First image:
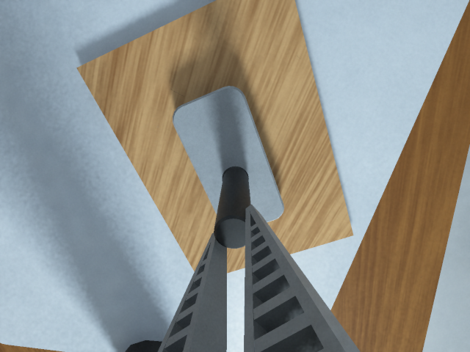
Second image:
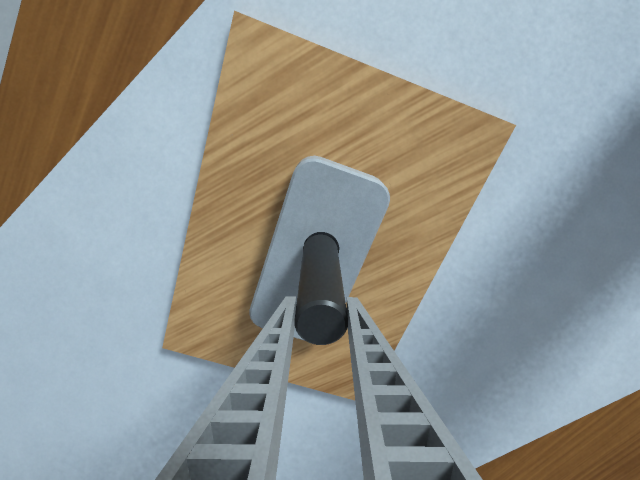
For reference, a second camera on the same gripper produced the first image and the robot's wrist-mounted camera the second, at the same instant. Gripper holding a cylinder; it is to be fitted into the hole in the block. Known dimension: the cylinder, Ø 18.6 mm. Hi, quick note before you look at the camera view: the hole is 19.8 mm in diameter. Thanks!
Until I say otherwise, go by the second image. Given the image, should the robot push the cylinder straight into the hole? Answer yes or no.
Yes. It's lined up and straight, so slide it straight in.
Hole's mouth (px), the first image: [235, 178]
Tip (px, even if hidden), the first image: [235, 179]
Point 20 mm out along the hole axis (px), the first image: [235, 190]
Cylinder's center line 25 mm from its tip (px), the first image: [235, 194]
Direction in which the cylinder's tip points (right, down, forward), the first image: [0.02, -0.36, 0.93]
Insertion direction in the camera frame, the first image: [0.01, -0.36, 0.93]
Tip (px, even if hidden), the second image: [320, 249]
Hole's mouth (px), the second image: [321, 248]
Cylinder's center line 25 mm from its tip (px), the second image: [320, 270]
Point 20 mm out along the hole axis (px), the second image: [321, 264]
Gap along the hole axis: 1.5 mm
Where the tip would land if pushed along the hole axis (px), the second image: [320, 248]
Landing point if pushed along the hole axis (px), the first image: [235, 178]
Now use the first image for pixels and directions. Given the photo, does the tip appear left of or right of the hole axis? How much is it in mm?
0.3 mm right
